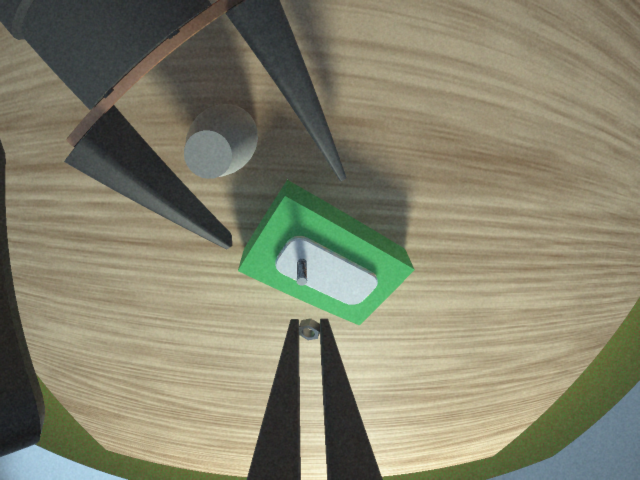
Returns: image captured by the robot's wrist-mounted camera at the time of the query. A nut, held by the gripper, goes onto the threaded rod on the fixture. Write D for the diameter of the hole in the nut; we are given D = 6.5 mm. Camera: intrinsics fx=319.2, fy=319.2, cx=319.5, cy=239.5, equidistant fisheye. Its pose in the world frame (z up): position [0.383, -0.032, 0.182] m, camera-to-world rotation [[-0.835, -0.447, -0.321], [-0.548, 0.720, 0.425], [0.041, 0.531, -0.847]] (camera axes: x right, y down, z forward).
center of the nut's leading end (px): (310, 325)
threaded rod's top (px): (301, 281)
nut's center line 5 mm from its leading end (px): (308, 332)
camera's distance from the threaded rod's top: 17.5 cm
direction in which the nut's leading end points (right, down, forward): [0.23, -0.52, 0.82]
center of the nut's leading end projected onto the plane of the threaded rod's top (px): (309, 287)

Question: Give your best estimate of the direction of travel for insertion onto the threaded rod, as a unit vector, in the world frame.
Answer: [0.00, 0.00, -1.00]

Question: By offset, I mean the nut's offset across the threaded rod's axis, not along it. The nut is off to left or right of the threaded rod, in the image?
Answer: Right

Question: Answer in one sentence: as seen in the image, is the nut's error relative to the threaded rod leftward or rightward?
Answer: Its error is rightward.

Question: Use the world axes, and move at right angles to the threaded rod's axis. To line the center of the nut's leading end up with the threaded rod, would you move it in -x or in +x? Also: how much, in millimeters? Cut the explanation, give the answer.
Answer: 5.8 mm +x

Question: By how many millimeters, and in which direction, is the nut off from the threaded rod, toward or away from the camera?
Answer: 4.0 mm away from the camera

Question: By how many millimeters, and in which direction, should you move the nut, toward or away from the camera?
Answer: 4.0 mm toward the camera

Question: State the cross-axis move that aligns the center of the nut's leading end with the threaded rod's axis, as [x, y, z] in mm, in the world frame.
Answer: [5.8, -1.1, 0.0]

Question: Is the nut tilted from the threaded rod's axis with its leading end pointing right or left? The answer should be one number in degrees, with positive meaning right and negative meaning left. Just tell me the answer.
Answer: 15
